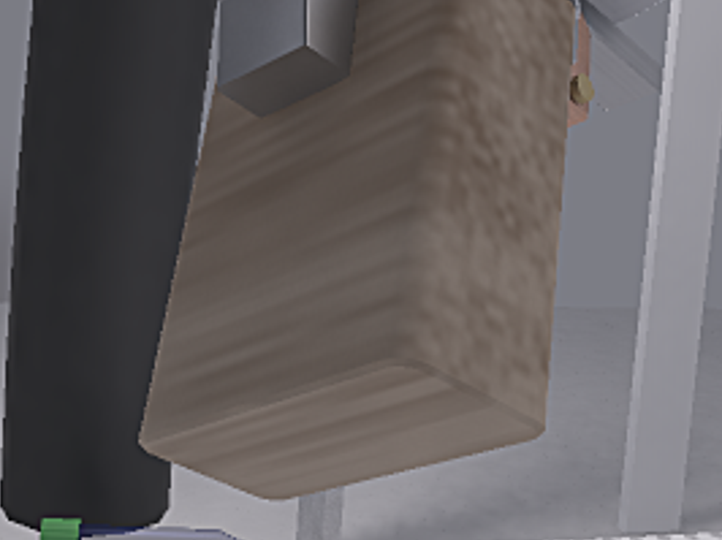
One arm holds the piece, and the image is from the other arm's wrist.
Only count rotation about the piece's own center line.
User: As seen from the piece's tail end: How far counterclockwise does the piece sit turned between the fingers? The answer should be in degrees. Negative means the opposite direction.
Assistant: -4
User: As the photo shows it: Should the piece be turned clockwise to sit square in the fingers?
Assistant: yes
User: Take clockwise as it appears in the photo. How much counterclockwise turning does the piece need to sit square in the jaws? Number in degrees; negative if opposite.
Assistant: -4
